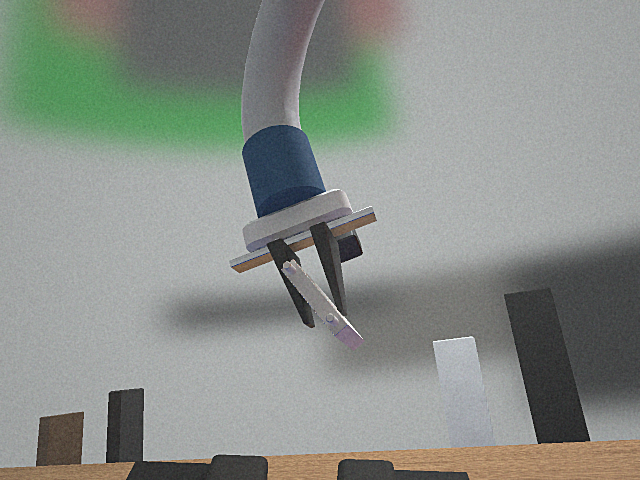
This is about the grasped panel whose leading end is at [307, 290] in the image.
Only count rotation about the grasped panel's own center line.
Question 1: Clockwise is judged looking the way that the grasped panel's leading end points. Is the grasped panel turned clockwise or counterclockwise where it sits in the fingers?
clockwise
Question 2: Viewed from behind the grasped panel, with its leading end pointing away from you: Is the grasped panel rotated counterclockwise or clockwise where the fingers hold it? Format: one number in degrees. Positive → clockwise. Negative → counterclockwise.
22.0
